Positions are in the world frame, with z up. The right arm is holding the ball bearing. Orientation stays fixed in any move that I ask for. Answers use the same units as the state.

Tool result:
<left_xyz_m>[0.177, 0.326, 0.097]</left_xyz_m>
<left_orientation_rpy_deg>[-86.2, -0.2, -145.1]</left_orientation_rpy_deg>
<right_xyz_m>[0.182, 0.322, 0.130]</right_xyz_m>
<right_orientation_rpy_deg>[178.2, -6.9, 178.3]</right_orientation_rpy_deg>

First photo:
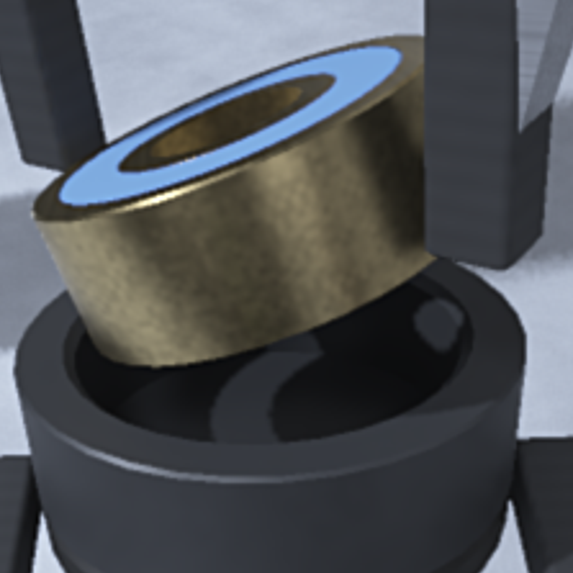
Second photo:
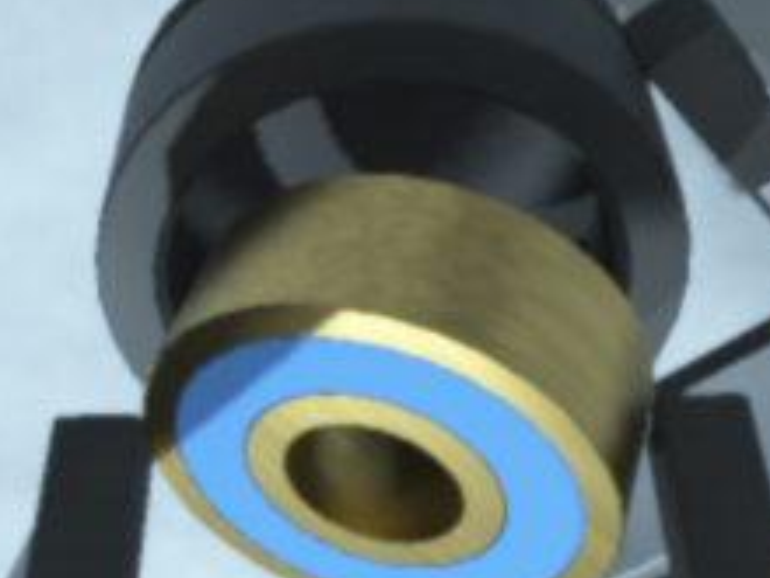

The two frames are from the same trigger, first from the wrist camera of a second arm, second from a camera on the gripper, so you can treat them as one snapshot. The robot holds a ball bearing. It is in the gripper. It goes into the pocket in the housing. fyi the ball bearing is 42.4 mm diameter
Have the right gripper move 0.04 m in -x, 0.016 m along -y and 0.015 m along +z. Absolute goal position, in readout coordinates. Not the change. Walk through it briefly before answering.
Now at [0.182, 0.322, 0.130]
Move by [-0.040, -0.016, 0.015]
x: 0.182 - 0.040 = 0.142
y: 0.322 - 0.016 = 0.306
z: 0.130 + 0.015 = 0.145
=> [0.142, 0.306, 0.145]
